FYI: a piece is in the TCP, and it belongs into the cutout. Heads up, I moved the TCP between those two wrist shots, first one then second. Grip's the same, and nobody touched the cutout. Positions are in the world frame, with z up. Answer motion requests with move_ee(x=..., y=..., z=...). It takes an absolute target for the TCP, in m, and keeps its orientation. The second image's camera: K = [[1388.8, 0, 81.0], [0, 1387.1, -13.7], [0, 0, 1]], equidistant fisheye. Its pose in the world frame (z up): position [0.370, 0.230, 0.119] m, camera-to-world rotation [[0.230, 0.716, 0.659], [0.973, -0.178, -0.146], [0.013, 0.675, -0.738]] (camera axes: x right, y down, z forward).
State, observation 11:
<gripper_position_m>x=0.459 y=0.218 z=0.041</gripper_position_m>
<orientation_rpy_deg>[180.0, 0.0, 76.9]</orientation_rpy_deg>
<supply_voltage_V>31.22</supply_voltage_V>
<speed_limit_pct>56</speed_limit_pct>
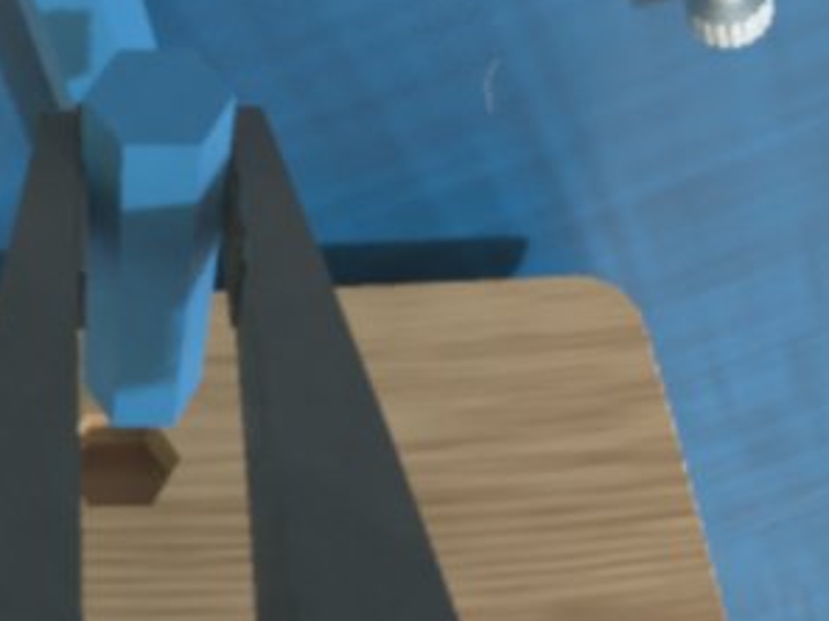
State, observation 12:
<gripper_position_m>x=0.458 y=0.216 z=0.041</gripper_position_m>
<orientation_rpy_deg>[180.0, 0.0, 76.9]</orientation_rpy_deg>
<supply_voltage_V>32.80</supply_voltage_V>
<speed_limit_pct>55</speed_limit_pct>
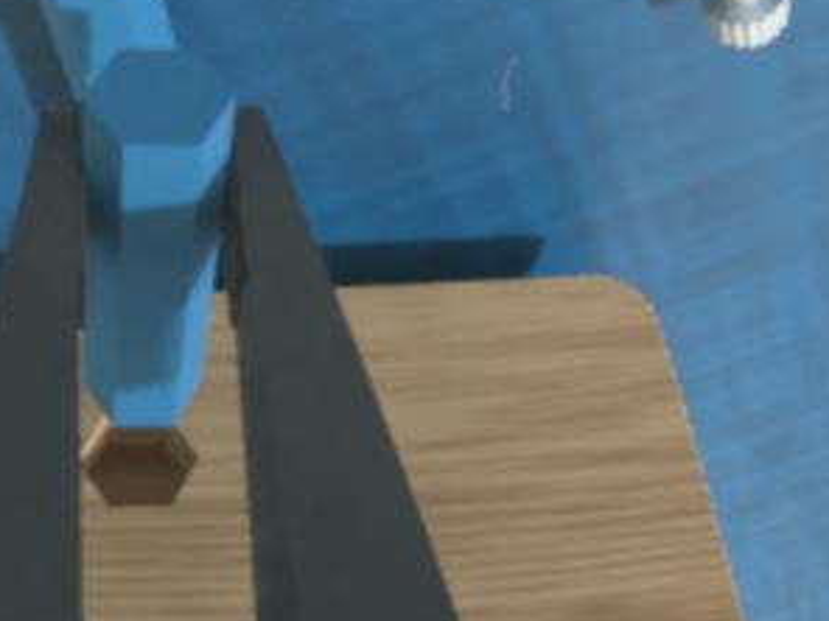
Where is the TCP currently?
x=0.458 y=0.216 z=0.041
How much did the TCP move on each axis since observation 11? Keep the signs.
x=-0.001 y=-0.002 z=0.000
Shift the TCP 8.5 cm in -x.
move_ee(x=0.373, y=0.216, z=0.041)
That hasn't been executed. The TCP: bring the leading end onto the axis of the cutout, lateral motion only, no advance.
move_ee(x=0.458, y=0.216, z=0.040)
